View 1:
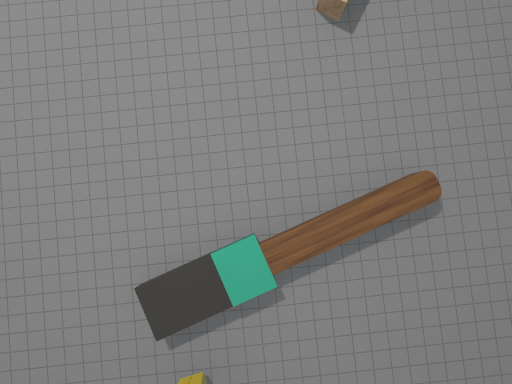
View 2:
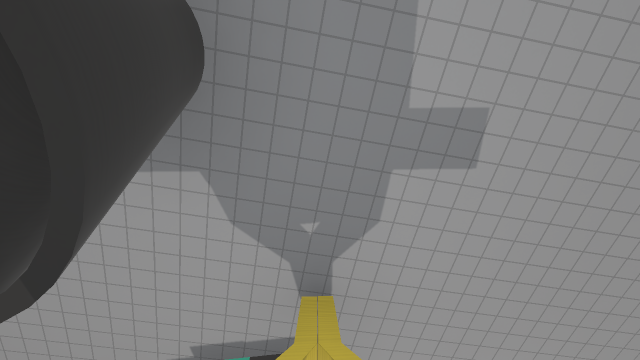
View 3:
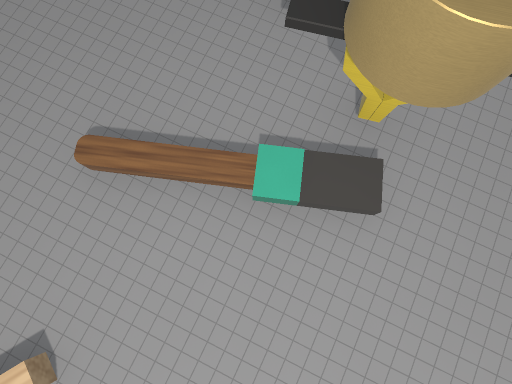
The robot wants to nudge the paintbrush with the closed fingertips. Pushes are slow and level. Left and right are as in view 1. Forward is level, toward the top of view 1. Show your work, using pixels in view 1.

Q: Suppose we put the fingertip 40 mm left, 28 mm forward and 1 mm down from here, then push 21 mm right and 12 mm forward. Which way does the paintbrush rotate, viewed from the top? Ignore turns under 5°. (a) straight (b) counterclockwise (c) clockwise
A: Center of mass: (275, 253)
Path: (125, 334) to (162, 313)
Looking along the push, its line passes 2 mm left of the center of mass.
That leaves almost no lever to turn it.
Answer: a
